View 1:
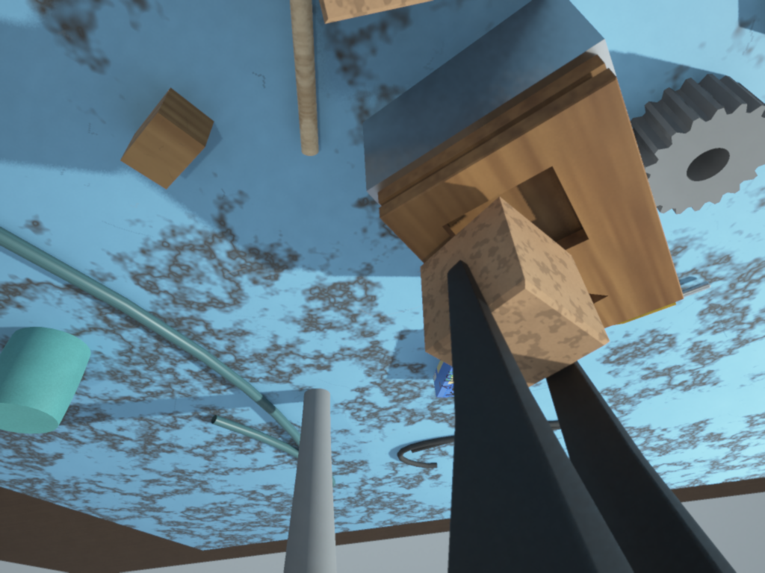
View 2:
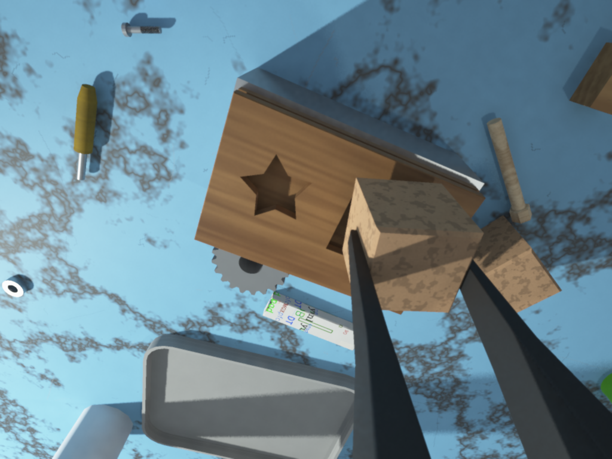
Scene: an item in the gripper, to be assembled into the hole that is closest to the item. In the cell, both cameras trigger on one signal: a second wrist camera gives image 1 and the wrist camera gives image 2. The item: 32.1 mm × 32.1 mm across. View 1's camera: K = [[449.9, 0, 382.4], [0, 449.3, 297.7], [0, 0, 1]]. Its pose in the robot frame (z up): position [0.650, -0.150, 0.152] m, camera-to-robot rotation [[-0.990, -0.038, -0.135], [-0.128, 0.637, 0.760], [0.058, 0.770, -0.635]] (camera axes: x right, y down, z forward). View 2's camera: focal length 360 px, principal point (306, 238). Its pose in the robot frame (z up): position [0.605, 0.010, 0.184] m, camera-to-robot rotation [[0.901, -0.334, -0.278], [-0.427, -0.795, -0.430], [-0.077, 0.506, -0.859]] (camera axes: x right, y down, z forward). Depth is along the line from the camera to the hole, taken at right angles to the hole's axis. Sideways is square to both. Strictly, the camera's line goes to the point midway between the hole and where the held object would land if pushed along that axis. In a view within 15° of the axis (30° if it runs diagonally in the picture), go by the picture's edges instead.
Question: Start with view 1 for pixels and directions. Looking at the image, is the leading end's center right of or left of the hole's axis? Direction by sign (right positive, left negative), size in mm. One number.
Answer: -8.9
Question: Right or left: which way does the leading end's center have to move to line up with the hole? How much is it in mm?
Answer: 8.9 mm right
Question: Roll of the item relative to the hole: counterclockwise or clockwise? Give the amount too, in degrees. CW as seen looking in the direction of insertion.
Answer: 16 deg counterclockwise
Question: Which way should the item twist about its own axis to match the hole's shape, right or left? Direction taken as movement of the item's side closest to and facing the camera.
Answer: Right
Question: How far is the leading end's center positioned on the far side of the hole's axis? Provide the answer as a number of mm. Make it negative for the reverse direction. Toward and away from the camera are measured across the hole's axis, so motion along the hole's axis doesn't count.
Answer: 2.8
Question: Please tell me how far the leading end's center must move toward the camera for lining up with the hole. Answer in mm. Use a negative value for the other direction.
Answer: 2.8
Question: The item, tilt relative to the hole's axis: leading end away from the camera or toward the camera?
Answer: Away
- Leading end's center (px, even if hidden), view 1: (494, 258)
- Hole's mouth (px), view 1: (517, 233)
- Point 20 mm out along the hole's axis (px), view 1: (535, 282)
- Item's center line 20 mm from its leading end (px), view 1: (505, 304)
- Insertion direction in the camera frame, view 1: [-0.06, -0.77, 0.64]
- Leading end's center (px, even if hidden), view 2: (388, 217)
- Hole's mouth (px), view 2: (378, 231)
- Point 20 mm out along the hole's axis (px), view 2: (384, 258)
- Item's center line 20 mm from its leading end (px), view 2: (402, 246)
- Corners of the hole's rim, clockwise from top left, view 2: (359, 181), (436, 212), (395, 274), (325, 248)
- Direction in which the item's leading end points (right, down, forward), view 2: [-0.05, -0.55, 0.83]
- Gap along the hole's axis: 4.4 mm
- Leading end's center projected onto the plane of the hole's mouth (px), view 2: (387, 212)
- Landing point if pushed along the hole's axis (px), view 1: (491, 248)
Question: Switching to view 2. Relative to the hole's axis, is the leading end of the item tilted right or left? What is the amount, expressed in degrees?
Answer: 6 deg left
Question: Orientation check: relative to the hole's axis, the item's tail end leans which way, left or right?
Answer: Right
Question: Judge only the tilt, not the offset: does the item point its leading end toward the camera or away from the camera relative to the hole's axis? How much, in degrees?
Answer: 5 deg toward
